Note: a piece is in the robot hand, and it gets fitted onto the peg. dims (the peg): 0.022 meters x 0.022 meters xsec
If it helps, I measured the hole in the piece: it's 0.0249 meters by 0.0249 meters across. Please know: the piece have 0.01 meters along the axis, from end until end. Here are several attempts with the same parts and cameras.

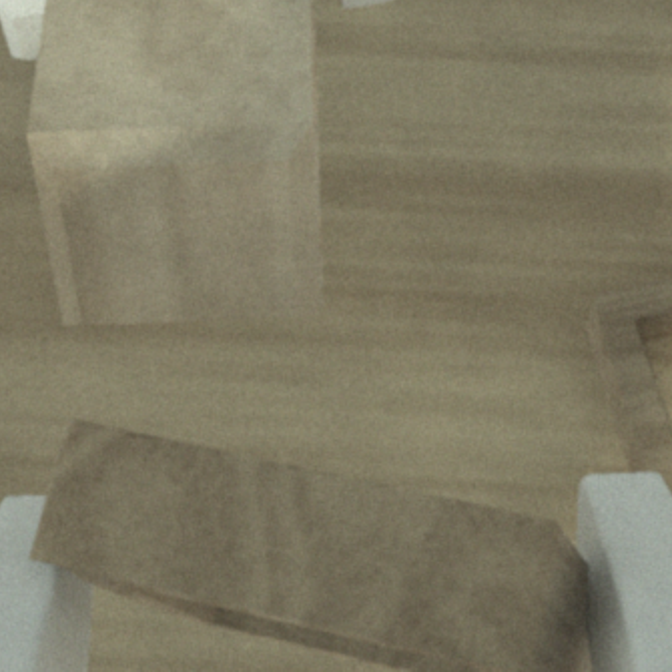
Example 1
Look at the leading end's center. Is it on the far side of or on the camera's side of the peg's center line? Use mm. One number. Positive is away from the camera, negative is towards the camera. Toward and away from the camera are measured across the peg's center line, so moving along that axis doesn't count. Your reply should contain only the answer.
4
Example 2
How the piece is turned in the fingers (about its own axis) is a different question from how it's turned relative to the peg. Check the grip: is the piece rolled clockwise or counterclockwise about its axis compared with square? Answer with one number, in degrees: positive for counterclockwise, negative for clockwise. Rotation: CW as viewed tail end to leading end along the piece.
12.6
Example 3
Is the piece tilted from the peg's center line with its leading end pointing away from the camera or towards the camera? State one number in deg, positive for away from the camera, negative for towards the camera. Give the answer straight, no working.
-30.1
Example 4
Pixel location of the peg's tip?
[180, 246]
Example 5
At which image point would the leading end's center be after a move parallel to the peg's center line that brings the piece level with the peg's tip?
[348, 278]
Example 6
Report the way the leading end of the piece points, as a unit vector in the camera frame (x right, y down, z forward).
[0.23, -0.92, 0.30]

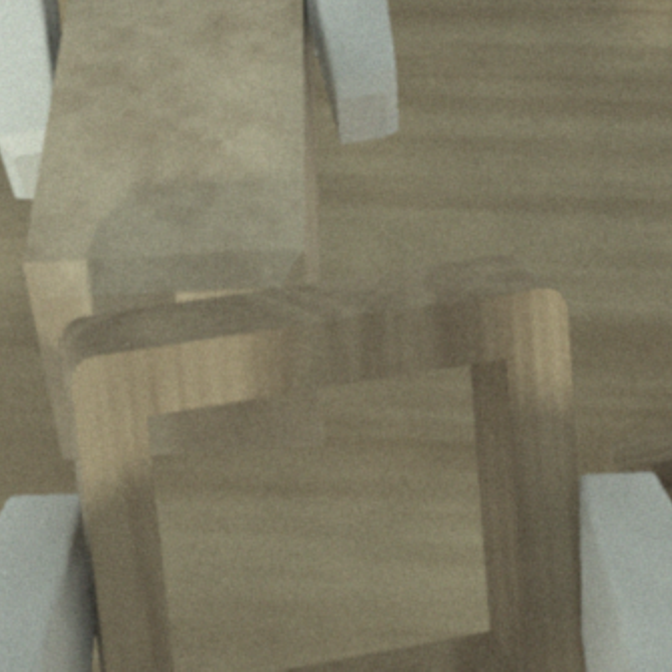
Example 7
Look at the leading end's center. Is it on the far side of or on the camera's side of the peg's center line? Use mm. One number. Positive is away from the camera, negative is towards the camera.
-2
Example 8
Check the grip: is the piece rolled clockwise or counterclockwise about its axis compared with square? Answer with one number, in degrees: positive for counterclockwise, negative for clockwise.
2.8
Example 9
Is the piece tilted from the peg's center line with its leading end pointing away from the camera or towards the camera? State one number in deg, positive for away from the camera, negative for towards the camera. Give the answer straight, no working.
26.2
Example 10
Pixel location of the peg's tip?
[177, 375]
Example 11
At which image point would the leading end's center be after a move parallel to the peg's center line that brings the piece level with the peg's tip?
[314, 359]
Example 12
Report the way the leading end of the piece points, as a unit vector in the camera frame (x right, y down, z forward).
[-0.22, -0.19, 0.96]

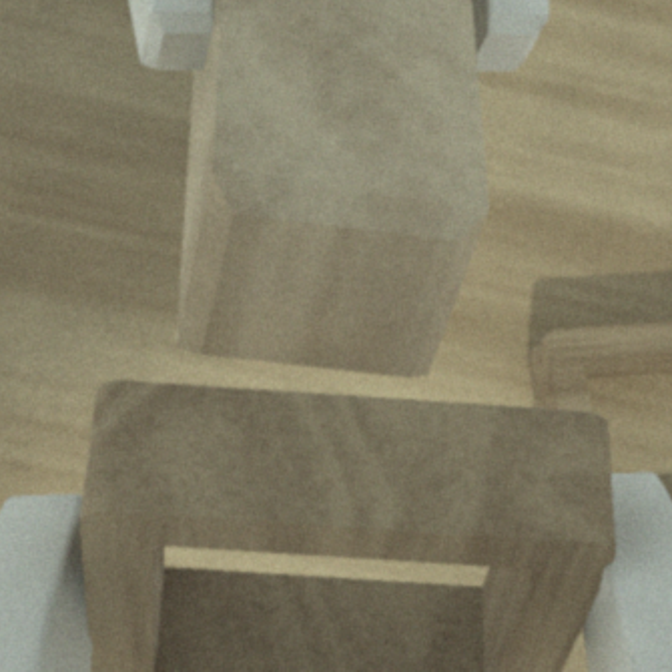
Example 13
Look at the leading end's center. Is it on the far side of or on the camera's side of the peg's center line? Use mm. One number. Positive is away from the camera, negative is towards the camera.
-2
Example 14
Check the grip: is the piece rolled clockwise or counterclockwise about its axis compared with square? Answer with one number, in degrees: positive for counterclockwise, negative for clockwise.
-5.8
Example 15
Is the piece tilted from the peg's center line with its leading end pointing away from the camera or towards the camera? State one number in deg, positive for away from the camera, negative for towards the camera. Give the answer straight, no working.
-7.6
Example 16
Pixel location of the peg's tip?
[326, 299]
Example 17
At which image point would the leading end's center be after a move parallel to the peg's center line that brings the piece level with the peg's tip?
[334, 285]
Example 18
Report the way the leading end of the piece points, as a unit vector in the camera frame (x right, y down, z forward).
[0.03, -0.80, 0.60]

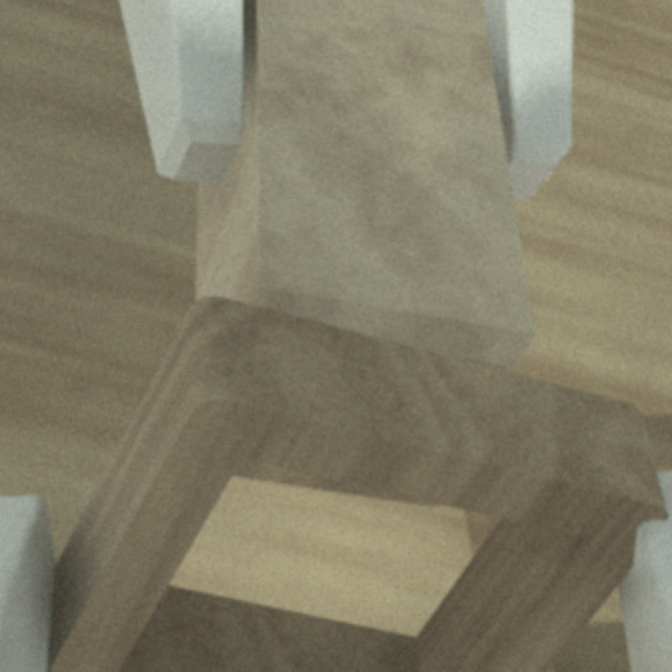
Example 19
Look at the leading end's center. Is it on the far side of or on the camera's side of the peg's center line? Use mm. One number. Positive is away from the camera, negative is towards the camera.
-4
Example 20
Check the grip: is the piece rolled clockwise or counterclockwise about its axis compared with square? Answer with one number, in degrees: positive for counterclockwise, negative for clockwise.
-25.3
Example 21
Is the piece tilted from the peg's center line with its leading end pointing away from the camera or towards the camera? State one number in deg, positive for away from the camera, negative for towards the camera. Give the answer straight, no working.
2.4
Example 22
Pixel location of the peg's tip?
[359, 421]
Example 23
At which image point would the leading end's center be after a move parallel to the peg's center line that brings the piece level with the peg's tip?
[328, 385]
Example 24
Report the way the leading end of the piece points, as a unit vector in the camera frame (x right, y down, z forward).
[-0.07, -0.63, 0.78]

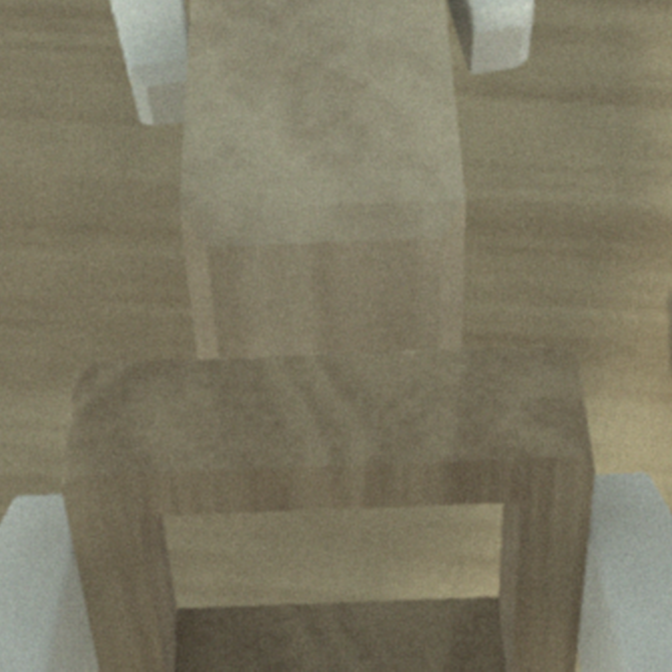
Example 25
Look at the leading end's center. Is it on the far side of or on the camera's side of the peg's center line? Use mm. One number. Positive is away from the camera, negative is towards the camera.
0
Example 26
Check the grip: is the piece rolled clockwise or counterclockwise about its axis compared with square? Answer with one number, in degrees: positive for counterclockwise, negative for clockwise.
0.0
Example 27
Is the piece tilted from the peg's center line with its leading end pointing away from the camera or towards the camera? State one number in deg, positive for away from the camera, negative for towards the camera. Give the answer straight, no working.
0.0
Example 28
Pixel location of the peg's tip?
[327, 320]
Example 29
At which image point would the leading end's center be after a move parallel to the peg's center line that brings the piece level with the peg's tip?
[327, 320]
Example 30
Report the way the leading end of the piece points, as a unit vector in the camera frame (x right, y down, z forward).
[-0.02, -0.68, 0.74]

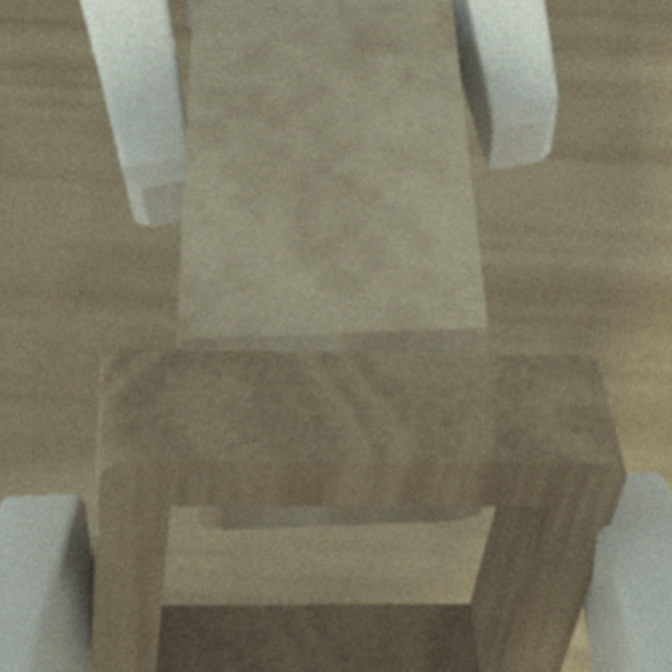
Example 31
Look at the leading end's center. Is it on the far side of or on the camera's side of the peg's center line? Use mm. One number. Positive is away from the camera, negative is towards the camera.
2
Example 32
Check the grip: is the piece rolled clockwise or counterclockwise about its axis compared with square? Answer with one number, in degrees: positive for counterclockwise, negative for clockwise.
-8.3
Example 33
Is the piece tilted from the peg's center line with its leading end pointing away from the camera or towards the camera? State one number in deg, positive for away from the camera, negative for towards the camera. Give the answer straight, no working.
0.3
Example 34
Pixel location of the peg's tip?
[337, 452]
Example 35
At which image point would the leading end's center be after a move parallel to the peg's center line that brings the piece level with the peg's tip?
[328, 468]
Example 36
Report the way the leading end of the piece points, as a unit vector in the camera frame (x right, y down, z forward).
[-0.08, -0.67, 0.74]

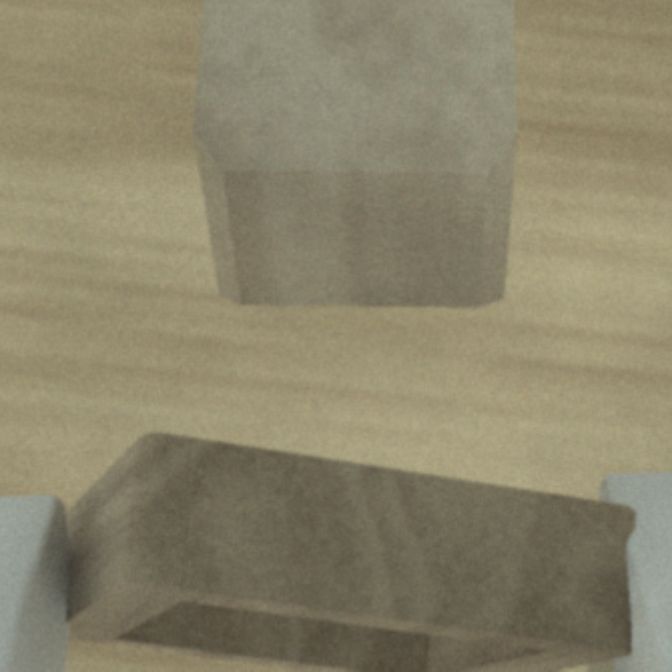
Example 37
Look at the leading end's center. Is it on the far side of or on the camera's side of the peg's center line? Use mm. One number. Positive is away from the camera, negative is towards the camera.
13
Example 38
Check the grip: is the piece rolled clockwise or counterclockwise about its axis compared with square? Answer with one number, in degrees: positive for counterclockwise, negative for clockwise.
-17.3
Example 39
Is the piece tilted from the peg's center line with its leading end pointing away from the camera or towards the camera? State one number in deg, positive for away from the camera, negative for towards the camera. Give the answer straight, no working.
-13.6
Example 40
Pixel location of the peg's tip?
[357, 242]
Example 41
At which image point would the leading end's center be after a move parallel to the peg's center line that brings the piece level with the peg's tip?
[335, 330]
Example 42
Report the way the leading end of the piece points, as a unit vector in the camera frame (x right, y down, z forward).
[0.09, -0.92, 0.37]

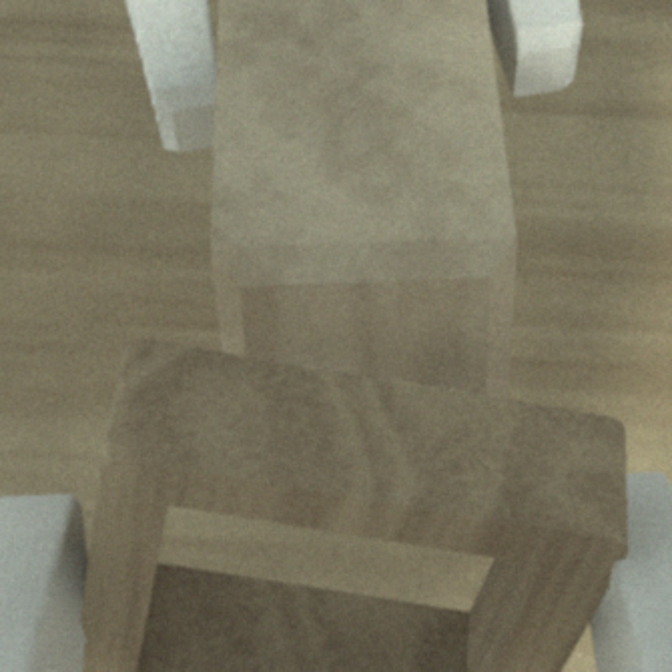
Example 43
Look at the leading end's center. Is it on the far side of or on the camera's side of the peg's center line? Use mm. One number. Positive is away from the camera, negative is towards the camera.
5
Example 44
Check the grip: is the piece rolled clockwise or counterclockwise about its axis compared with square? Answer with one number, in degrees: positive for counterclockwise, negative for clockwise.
-11.0
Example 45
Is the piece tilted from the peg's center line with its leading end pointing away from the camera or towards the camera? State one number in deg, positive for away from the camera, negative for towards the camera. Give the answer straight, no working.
-5.2
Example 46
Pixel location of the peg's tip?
[367, 363]
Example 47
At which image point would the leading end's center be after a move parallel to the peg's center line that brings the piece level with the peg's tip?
[336, 405]
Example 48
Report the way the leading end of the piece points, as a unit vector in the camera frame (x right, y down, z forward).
[0.08, -0.74, 0.67]
